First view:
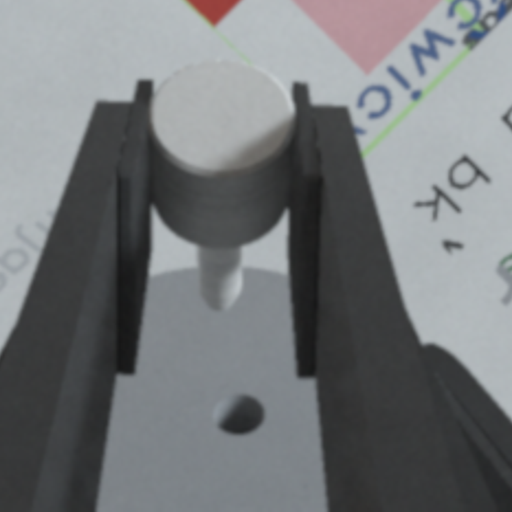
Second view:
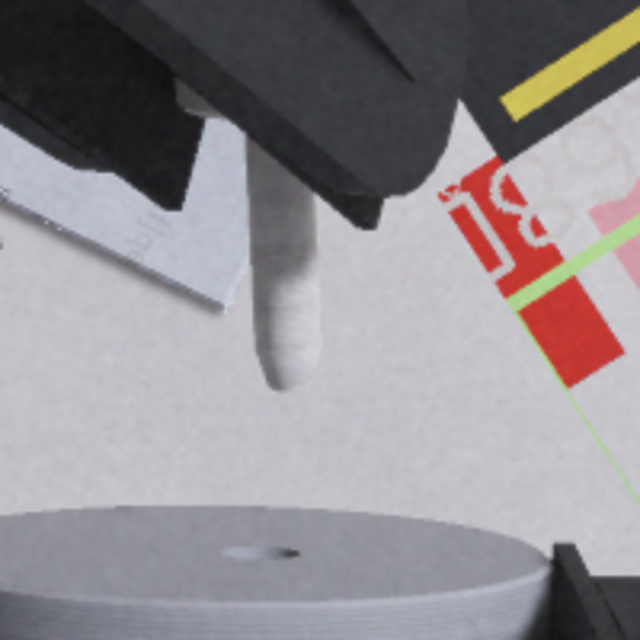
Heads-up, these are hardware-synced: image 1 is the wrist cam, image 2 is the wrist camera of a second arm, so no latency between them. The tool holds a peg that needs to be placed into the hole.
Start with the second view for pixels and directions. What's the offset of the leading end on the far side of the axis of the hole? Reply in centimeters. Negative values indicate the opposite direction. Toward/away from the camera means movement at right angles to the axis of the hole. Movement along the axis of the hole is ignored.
0.72

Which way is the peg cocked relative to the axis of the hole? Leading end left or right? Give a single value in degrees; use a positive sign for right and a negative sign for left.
4

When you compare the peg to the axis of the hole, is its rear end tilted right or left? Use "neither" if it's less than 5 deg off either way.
neither

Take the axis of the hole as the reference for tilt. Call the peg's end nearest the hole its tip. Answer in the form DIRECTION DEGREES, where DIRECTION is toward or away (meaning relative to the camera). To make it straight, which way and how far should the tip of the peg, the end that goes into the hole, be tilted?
toward 14

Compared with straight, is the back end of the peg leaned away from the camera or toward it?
Toward the camera
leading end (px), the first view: (219, 299)
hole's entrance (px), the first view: (239, 414)
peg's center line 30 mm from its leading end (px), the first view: (221, 149)
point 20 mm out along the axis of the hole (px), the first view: (230, 294)
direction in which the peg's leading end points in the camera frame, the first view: [-0.01, 0.68, 0.74]
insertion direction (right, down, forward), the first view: [0.05, 0.83, 0.55]
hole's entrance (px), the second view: (260, 552)
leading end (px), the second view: (289, 385)
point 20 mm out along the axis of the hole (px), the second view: (265, 284)
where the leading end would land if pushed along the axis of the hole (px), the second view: (286, 539)
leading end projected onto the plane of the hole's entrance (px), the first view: (224, 368)

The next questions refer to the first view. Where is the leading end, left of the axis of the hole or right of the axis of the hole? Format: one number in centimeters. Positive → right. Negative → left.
-0.14

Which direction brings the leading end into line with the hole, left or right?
right
